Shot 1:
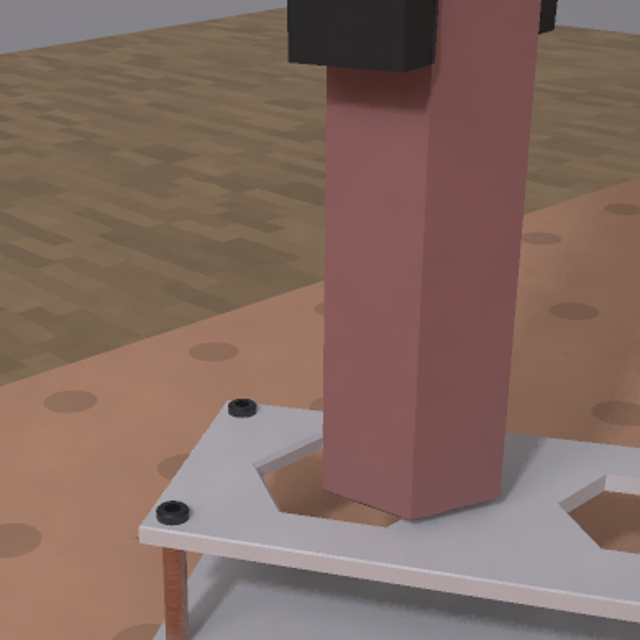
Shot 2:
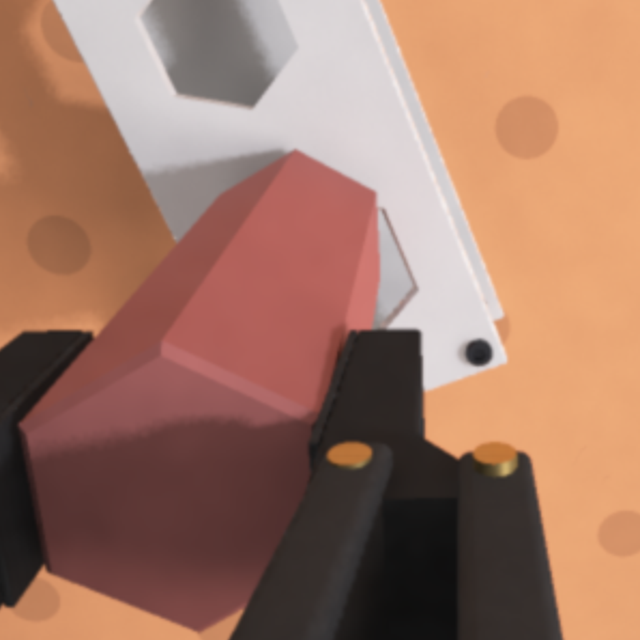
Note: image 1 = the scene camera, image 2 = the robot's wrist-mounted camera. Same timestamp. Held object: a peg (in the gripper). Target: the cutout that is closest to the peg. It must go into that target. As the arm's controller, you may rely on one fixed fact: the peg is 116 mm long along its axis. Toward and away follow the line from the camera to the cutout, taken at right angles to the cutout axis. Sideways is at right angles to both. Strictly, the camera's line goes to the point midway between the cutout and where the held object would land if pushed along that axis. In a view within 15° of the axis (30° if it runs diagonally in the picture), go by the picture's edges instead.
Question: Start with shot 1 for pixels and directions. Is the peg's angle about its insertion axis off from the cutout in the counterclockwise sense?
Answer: No.

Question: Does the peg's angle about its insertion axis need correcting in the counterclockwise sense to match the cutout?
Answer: Yes.

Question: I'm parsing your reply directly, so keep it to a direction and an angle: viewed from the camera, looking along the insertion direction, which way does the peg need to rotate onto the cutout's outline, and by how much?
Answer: counterclockwise 20°

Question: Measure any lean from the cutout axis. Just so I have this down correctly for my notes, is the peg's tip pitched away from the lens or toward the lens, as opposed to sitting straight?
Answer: Away

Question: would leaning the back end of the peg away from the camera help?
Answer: yes

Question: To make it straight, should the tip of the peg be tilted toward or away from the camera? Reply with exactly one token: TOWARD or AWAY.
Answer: TOWARD

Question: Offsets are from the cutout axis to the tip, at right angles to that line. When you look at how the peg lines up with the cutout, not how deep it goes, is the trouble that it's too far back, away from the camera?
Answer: No

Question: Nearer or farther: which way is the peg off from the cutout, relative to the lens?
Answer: Nearer

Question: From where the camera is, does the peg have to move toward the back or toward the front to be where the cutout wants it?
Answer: back

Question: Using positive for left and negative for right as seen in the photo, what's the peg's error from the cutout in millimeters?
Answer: -12.1 mm

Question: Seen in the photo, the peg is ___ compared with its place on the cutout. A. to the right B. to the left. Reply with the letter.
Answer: A
